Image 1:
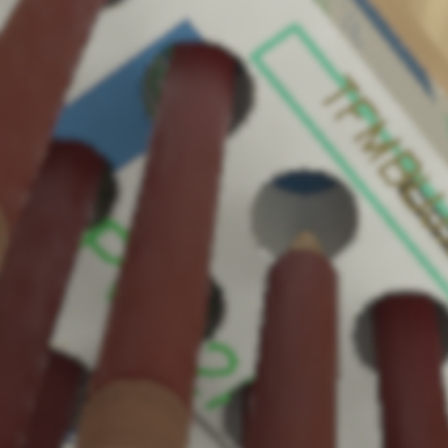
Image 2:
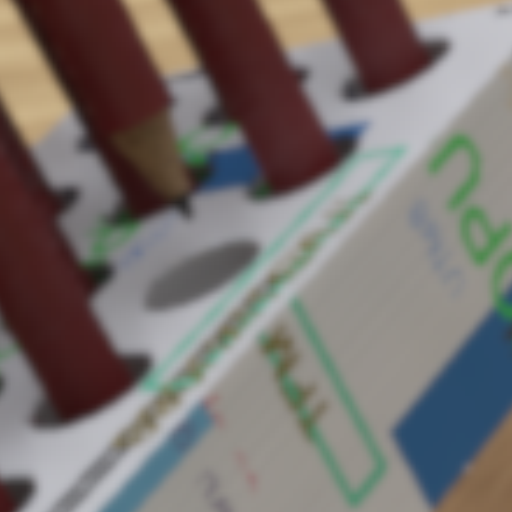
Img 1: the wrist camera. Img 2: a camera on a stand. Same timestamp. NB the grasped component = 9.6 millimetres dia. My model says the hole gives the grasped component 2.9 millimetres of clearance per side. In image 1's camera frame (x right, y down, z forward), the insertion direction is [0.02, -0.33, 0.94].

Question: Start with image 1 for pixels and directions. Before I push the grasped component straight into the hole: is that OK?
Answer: Yes. It's lined up and straight, so slide it straight in.
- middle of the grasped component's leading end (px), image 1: (306, 229)
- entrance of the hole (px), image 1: (304, 218)
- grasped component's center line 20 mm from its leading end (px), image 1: (300, 309)
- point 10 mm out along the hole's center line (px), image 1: (304, 256)
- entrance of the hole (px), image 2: (200, 273)
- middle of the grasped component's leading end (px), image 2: (190, 218)
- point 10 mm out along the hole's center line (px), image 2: (161, 201)
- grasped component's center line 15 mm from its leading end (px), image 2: (131, 105)
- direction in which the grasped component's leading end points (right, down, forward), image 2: [0.39, 0.81, 0.43]
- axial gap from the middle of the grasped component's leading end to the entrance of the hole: 7 mm
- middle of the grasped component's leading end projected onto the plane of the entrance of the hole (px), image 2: (215, 265)
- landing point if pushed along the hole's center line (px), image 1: (306, 206)
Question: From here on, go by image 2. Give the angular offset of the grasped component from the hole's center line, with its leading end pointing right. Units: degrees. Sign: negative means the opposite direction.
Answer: -1.2
